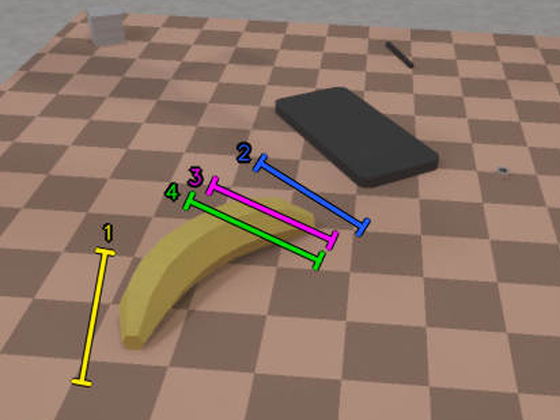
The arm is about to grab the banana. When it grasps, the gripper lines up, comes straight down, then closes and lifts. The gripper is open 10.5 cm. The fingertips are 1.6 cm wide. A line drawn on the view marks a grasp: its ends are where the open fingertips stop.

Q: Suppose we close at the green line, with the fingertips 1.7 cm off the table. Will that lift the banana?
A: No.
